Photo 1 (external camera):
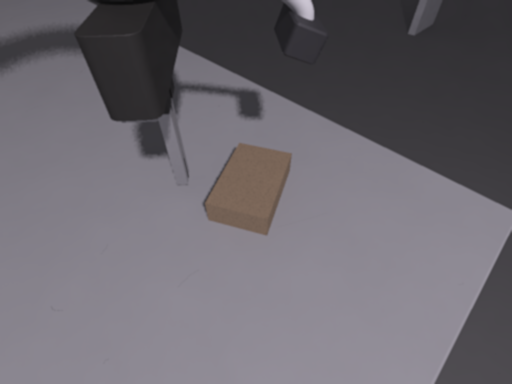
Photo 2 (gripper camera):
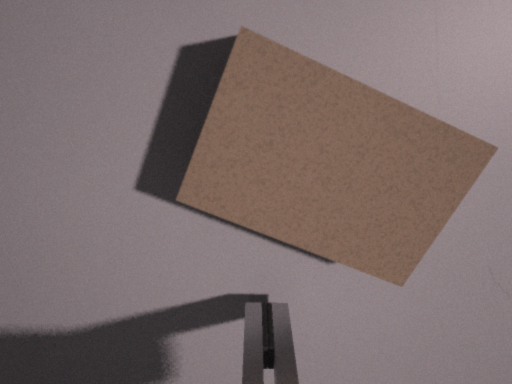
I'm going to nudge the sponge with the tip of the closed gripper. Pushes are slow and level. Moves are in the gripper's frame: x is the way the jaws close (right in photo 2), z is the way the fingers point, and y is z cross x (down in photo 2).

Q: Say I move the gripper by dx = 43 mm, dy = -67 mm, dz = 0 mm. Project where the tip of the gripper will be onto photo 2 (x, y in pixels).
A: (378, 177)

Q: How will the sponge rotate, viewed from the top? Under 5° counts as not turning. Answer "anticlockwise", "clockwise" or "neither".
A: anticlockwise

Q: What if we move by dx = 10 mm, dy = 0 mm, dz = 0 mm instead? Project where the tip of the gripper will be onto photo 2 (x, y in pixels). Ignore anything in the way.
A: (286, 311)

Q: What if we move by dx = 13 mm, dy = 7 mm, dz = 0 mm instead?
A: (293, 324)

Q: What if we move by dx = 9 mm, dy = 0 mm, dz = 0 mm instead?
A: (285, 311)

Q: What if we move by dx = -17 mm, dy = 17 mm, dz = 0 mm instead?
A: (231, 339)
